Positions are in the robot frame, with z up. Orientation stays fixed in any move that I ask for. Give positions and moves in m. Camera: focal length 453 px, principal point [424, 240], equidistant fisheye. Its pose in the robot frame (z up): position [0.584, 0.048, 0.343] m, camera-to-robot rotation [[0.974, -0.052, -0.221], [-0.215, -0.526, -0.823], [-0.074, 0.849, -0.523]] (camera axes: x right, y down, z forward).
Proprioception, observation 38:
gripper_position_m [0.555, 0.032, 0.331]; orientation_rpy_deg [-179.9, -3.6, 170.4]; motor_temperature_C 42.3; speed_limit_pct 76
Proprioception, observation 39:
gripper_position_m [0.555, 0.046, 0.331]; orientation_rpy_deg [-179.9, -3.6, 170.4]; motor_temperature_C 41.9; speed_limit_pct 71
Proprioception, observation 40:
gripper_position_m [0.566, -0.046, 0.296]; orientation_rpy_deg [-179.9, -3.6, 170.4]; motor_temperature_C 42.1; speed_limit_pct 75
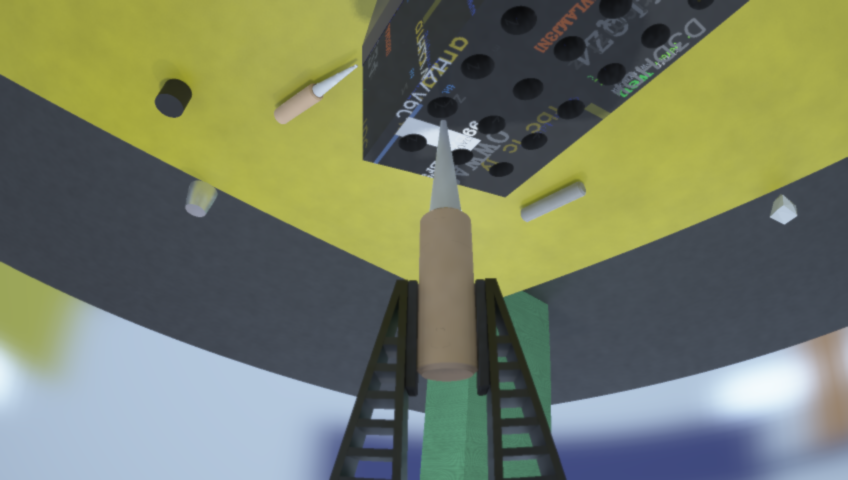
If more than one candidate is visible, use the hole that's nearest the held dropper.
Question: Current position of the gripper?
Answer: [0.566, -0.046, 0.296]
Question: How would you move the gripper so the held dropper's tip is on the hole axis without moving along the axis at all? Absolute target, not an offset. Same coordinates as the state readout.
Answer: [0.567, -0.044, 0.296]
